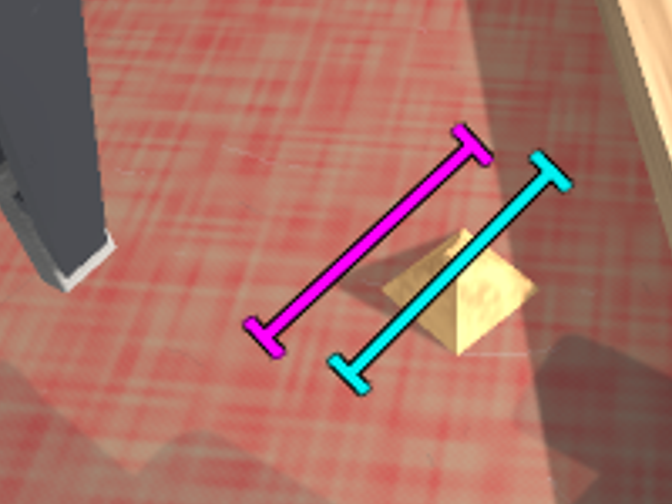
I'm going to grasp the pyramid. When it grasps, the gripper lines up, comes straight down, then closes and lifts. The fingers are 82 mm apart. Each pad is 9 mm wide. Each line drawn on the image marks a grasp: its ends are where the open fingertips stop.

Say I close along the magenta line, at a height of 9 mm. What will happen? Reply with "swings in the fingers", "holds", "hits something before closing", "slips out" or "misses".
misses
